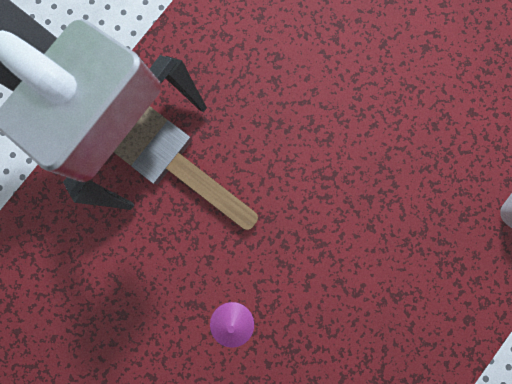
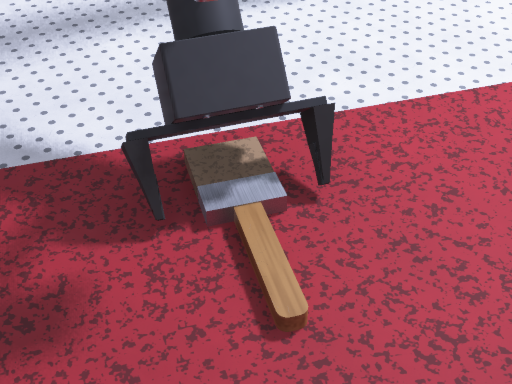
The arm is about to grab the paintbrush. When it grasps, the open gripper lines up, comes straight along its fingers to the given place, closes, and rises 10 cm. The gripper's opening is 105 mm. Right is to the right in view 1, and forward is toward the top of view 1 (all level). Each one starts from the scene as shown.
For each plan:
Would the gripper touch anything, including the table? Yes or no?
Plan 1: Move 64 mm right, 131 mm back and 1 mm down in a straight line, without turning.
Yes
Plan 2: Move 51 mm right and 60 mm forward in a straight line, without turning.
Yes
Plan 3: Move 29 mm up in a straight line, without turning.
No
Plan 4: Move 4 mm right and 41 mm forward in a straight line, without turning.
Yes
